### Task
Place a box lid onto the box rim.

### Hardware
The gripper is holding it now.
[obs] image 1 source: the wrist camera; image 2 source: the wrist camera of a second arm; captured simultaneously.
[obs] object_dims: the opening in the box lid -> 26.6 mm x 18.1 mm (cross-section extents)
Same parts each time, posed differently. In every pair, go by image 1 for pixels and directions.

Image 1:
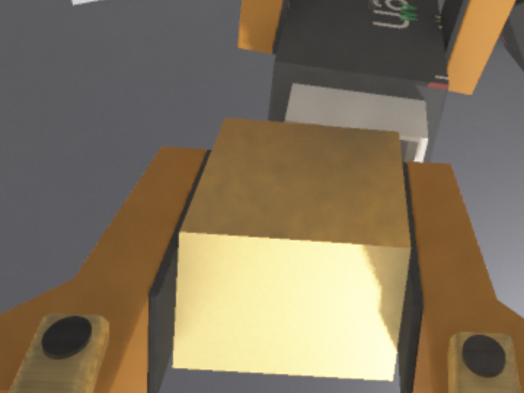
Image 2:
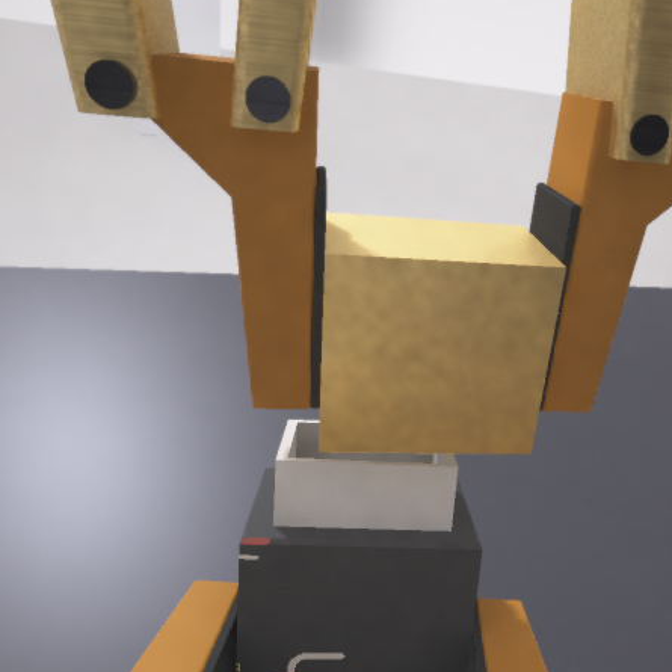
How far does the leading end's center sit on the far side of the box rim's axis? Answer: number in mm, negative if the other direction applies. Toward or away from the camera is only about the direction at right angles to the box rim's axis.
-1.0

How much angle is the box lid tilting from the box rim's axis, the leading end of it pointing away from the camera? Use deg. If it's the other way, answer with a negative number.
11

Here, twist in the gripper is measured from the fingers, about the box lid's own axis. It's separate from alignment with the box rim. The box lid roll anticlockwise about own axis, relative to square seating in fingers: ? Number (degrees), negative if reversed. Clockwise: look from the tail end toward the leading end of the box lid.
-1

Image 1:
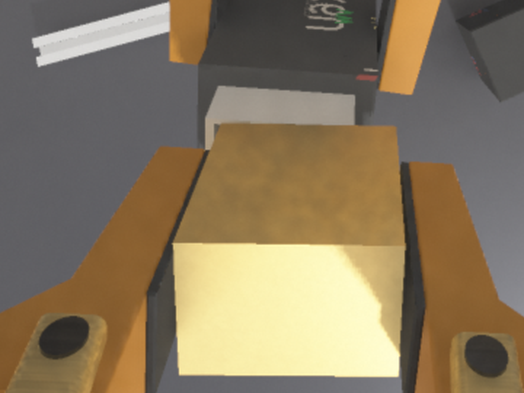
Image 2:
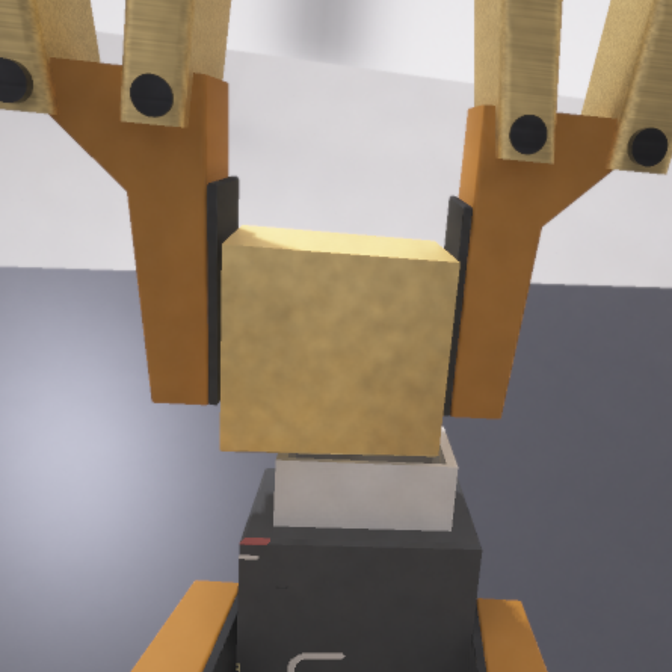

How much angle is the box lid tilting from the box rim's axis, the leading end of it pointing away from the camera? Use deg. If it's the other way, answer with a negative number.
3

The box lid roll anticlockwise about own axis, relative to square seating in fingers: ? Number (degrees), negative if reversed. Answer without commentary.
3

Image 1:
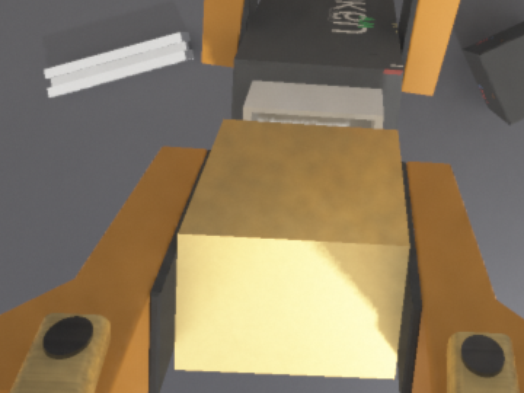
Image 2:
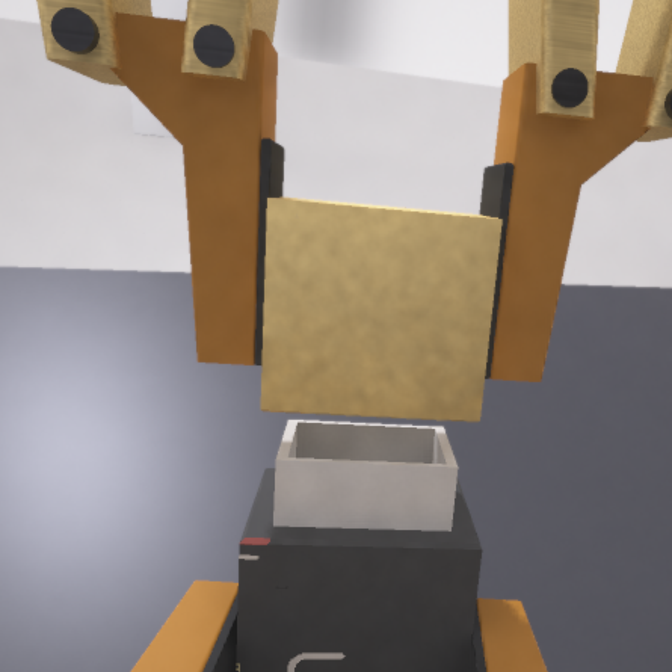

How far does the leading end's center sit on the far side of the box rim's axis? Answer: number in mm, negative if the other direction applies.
0.0

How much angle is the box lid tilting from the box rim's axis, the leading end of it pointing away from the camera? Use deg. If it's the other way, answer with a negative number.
0

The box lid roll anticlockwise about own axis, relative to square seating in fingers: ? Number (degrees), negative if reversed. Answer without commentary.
0
